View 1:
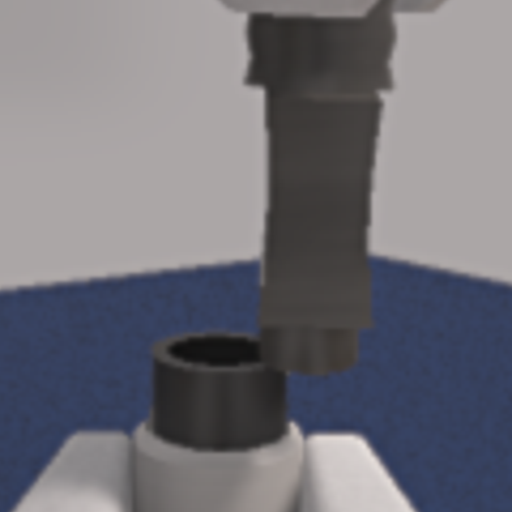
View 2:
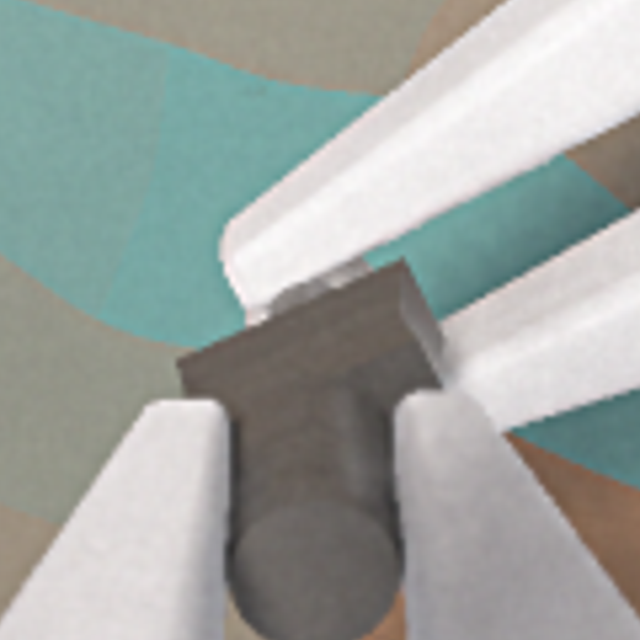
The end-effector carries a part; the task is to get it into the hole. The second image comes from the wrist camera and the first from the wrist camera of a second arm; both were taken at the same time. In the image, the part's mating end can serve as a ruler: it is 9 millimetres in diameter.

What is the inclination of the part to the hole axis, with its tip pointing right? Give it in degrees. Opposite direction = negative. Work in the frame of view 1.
0
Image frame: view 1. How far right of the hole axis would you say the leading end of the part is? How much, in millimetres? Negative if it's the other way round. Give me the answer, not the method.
8.0
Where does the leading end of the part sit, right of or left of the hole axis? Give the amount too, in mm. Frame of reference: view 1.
Right, 8.0 mm
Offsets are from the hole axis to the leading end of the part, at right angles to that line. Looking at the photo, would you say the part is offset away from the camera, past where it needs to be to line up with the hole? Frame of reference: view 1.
No
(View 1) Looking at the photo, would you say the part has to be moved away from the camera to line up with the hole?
Yes
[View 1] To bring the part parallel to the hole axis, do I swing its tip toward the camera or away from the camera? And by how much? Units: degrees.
0°
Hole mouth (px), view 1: [220, 350]
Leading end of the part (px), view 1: [308, 360]
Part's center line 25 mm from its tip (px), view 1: [319, 81]
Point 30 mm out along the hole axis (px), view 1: [228, 19]
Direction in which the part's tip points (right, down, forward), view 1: [-0.04, 0.98, 0.22]
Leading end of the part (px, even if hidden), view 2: [310, 323]
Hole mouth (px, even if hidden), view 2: [320, 401]
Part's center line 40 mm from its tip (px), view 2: [314, 542]
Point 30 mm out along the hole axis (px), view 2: [325, 568]
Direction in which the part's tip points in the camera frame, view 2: [-0.08, -0.29, 0.96]
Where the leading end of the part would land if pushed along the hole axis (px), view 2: [310, 322]
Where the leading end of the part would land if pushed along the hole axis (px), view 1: [308, 361]
